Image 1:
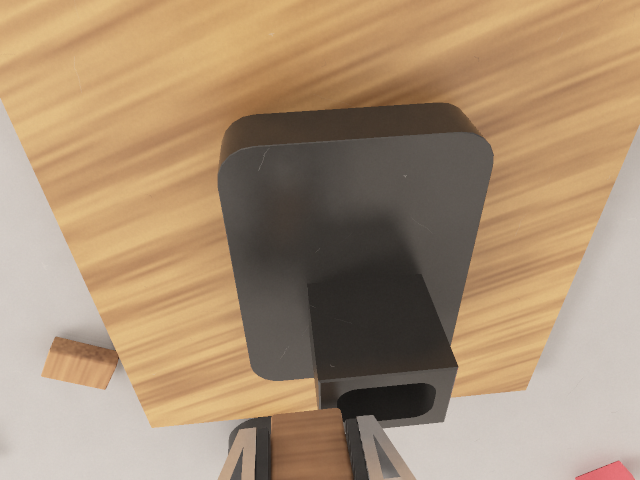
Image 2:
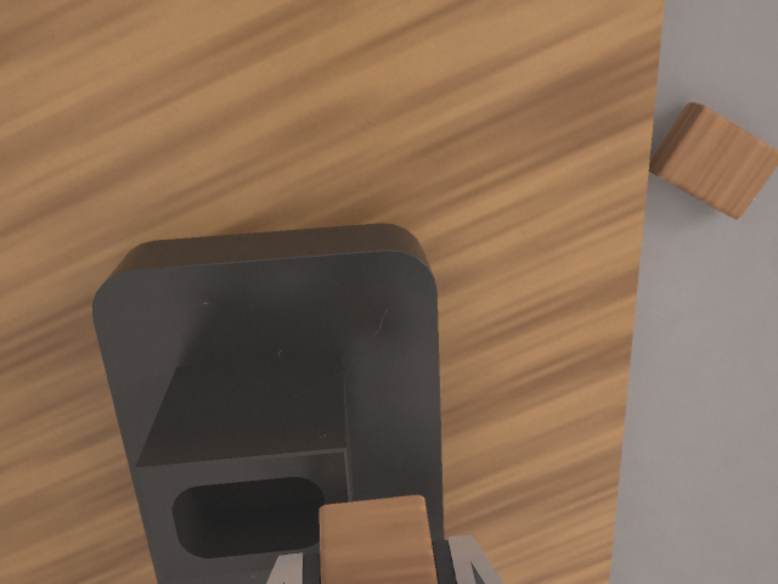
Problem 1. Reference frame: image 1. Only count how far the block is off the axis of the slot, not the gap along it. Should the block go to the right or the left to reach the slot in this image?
The right
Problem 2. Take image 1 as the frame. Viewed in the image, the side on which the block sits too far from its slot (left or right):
Left
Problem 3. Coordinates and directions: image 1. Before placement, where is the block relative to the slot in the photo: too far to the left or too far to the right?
It's too far to the left.
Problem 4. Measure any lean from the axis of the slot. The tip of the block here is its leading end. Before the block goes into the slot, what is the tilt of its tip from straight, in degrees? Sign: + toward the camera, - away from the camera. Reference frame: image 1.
-18°
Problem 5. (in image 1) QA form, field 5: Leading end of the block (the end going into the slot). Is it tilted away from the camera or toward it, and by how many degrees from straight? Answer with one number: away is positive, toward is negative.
18°
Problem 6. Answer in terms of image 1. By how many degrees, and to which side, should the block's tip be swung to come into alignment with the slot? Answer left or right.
2 degrees, right
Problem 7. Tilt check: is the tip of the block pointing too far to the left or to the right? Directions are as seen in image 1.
left
